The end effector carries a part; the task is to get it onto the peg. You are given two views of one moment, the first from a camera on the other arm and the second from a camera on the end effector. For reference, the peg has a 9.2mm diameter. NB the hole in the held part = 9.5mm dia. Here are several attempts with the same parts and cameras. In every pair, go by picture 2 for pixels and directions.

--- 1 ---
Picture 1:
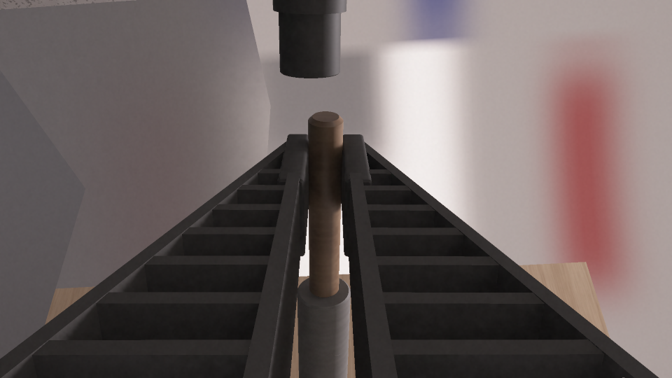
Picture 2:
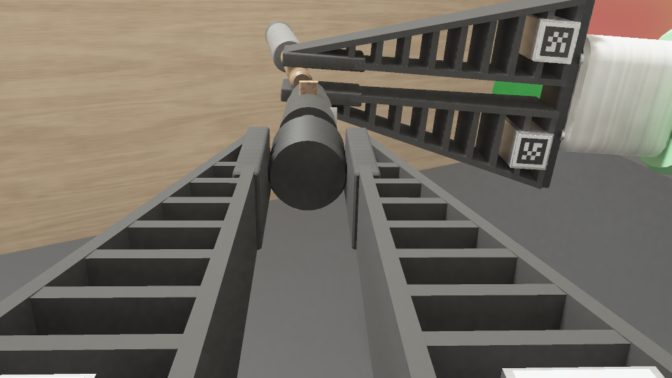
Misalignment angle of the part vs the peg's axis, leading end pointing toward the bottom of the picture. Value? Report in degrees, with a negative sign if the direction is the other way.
0
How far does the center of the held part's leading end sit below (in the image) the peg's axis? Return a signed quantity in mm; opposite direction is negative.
4
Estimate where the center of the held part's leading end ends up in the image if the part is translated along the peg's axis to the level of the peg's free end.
x=305, y=92
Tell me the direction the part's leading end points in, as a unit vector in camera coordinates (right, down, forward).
[-0.05, -0.39, 0.92]
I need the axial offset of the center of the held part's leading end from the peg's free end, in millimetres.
12

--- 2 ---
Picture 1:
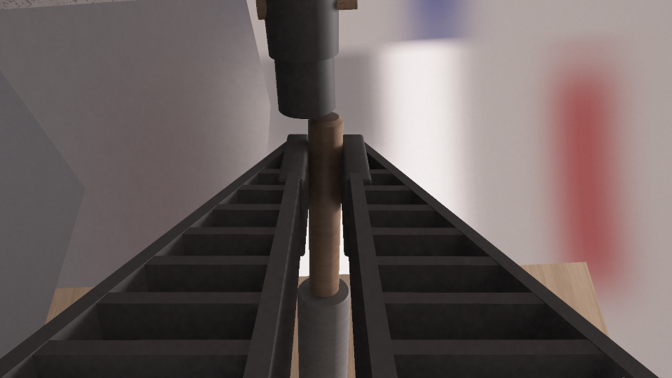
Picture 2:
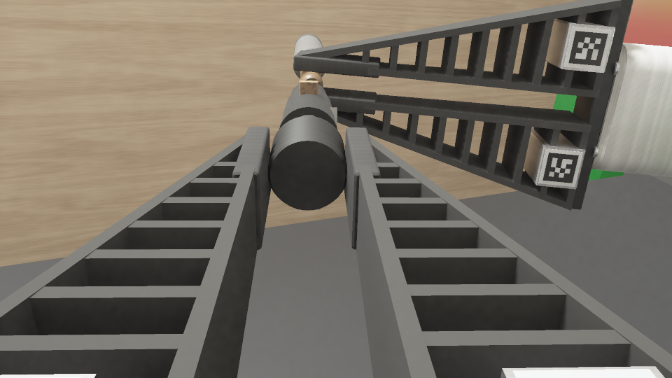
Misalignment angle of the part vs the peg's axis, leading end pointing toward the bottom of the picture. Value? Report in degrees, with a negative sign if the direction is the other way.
-3
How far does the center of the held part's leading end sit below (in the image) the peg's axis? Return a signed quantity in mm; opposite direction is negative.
5
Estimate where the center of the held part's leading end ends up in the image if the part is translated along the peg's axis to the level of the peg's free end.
x=308, y=98
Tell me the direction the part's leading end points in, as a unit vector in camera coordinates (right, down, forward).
[-0.05, -0.39, 0.92]
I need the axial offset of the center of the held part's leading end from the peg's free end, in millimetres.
2

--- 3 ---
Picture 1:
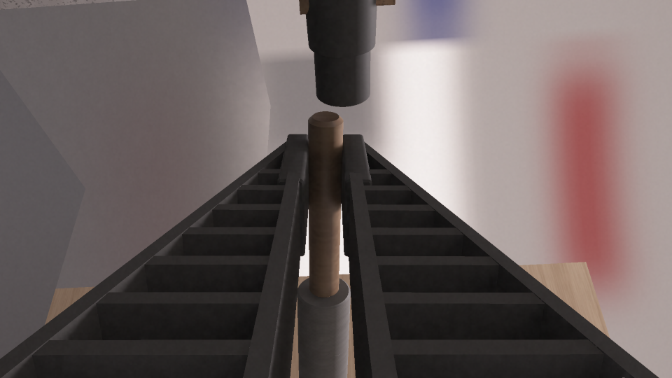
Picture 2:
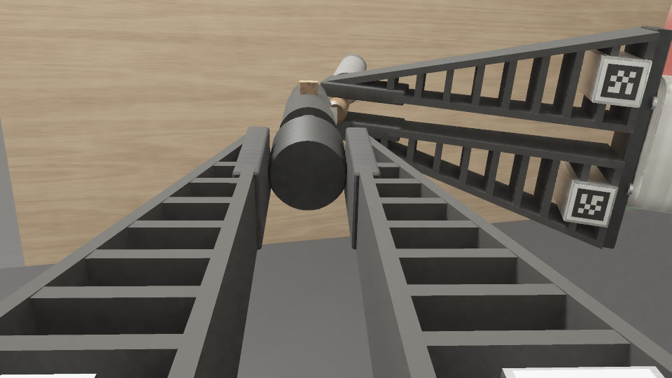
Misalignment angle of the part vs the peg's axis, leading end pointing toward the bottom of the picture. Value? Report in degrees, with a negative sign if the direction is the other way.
-3
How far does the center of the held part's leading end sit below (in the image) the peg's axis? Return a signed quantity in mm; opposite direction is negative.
-6
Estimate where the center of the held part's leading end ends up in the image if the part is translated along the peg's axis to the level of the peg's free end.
x=309, y=98
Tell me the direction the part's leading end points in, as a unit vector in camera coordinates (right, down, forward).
[-0.05, -0.39, 0.92]
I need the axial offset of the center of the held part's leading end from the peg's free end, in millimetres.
2

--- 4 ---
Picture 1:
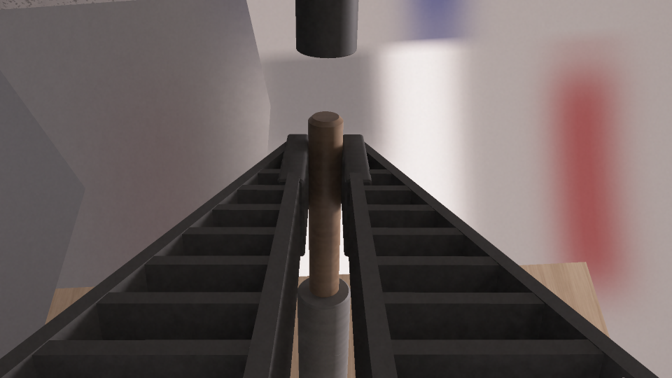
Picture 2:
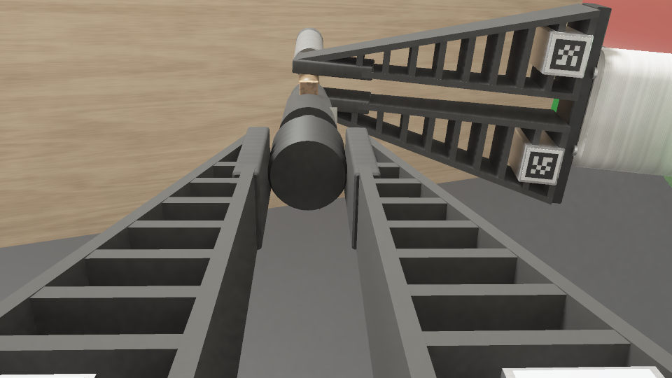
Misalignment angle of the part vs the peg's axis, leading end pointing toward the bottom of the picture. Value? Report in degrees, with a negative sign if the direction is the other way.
0
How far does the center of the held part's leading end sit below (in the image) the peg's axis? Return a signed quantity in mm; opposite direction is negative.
0
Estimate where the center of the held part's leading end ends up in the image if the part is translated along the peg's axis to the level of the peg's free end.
x=309, y=89
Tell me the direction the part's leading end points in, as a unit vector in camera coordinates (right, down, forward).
[-0.05, -0.39, 0.92]
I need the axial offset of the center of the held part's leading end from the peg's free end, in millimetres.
18

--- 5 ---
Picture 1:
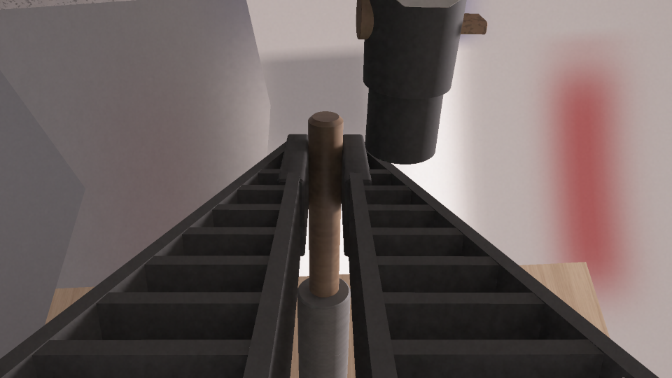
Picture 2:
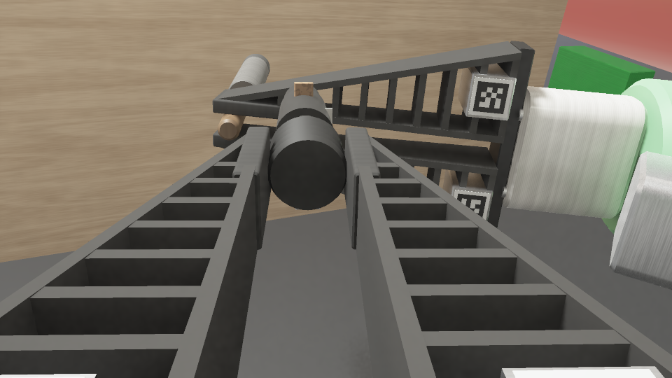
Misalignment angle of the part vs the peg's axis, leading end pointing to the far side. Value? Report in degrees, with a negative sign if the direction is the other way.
1
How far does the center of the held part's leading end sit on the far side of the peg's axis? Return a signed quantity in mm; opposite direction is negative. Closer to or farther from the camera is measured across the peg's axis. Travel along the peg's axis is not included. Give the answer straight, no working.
-22
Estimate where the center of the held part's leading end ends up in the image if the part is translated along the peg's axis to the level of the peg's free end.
x=302, y=98
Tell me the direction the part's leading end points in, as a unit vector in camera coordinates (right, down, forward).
[-0.08, -0.38, 0.92]
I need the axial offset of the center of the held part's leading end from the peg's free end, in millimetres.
6

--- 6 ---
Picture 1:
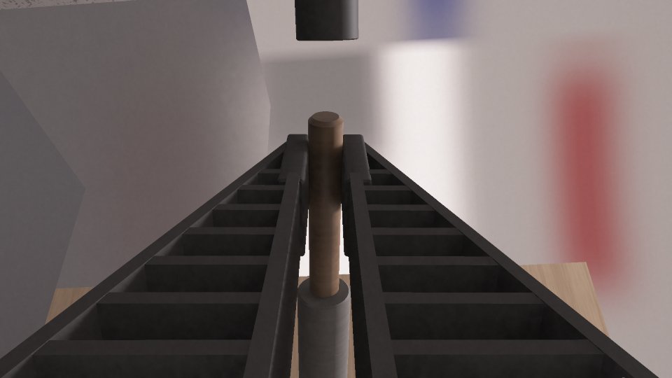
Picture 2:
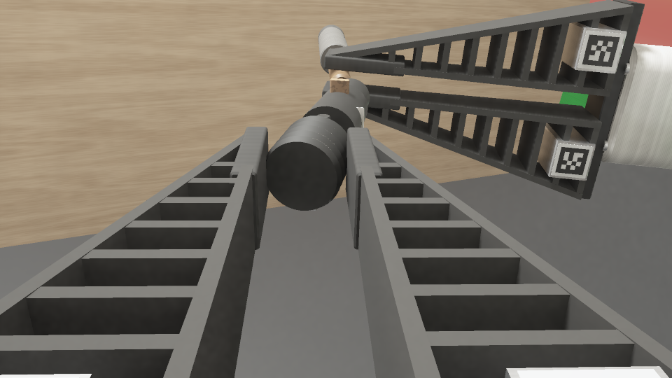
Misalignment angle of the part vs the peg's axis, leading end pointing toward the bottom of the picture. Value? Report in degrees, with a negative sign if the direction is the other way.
-1
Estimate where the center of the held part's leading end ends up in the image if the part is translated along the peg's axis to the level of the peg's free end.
x=348, y=85
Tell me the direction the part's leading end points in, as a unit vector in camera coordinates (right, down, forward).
[0.18, -0.41, 0.89]
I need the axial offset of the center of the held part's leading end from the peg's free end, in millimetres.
21
